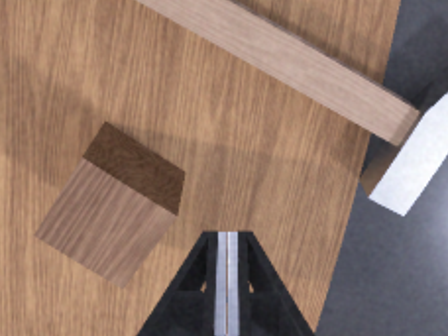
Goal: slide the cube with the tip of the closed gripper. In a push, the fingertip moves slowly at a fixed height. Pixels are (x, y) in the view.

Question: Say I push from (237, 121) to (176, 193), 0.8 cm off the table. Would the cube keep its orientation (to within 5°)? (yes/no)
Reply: no
